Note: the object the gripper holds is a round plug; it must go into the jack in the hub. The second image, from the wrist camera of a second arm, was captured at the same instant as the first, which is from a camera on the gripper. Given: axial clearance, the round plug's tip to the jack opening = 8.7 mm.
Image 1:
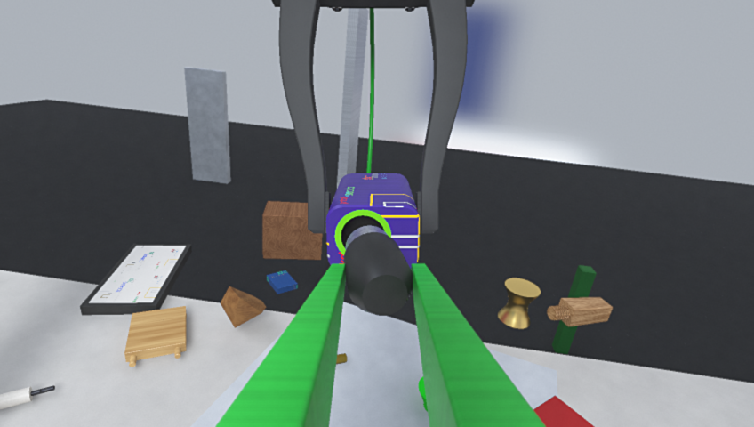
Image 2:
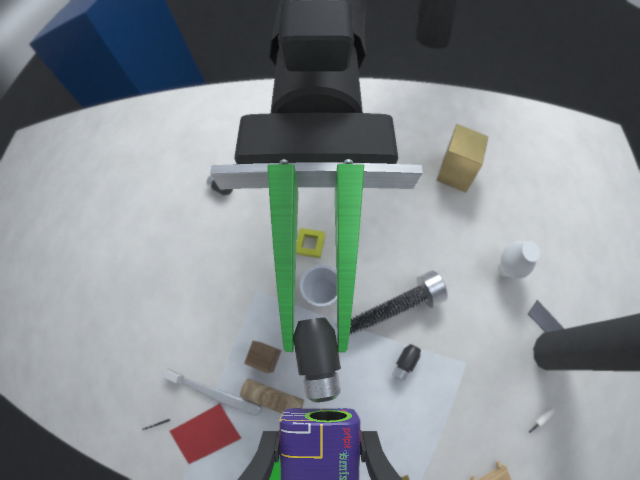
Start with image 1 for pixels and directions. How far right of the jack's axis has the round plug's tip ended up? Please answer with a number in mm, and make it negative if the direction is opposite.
2.0
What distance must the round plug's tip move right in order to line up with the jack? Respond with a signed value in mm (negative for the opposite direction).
-2.0
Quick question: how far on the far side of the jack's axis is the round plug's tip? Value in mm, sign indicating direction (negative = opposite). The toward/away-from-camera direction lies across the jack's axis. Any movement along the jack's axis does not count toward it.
-0.2
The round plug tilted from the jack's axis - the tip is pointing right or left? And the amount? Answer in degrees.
left, 9 deg
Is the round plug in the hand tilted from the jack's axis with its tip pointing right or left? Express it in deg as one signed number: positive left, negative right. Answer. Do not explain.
9
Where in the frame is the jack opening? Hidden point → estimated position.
(363, 236)
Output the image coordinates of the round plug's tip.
(367, 244)
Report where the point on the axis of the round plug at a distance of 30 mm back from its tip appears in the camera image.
(379, 280)
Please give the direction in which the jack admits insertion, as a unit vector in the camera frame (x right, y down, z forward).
[0.00, -0.30, 0.95]
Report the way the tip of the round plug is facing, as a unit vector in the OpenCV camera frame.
[-0.15, -0.30, 0.94]
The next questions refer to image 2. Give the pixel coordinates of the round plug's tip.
(324, 399)
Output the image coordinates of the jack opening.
(328, 415)
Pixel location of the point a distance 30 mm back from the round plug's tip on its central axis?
(314, 339)
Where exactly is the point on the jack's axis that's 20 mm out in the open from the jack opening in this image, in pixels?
(328, 376)
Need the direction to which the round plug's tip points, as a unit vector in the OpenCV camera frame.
[0.15, 0.95, -0.27]
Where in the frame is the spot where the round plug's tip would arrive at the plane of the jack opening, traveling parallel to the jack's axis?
(324, 415)
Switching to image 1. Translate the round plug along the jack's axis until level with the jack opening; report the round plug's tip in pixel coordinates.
(368, 236)
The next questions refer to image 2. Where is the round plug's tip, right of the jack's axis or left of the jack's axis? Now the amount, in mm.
left, 2.0 mm
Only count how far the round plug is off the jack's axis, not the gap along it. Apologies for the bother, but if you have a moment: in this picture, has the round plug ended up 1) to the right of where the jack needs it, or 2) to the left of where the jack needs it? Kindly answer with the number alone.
2
